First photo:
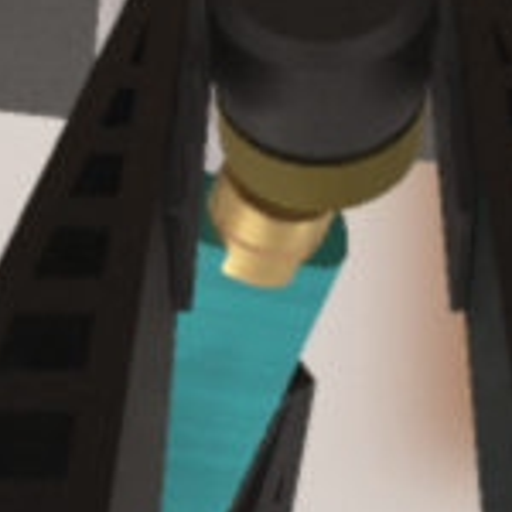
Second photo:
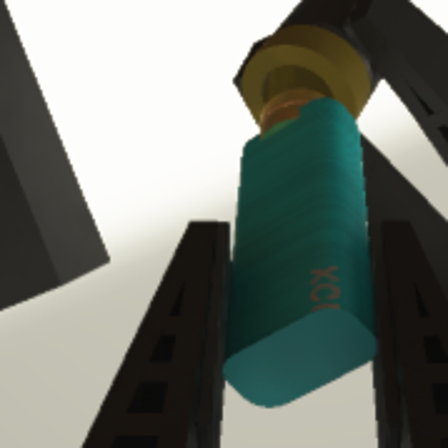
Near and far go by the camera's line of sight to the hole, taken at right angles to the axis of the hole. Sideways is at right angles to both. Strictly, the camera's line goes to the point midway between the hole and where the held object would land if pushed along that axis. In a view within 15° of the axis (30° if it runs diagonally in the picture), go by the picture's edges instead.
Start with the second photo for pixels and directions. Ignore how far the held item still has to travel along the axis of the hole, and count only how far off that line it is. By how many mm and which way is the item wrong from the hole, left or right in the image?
2 mm right

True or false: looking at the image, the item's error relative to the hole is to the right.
True

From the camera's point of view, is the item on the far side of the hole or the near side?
The near side

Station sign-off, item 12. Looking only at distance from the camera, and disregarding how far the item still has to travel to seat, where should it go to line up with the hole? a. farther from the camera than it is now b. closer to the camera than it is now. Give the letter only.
a

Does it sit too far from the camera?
No.

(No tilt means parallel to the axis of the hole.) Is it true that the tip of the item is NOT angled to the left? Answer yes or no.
no

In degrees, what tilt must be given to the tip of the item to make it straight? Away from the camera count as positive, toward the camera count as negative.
-12°

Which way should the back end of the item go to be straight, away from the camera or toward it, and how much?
Away from the camera, 12 degrees.

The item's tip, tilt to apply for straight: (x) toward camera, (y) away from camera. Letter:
x
